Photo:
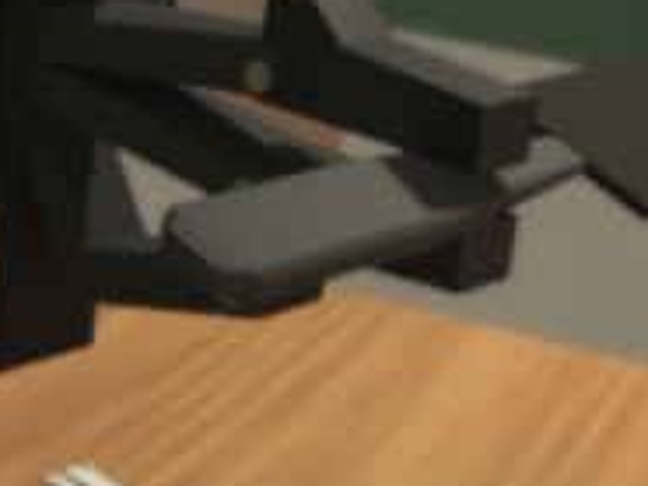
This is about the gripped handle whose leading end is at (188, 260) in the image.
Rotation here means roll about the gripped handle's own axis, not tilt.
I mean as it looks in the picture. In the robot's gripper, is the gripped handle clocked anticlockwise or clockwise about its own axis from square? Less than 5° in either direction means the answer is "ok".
Clockwise
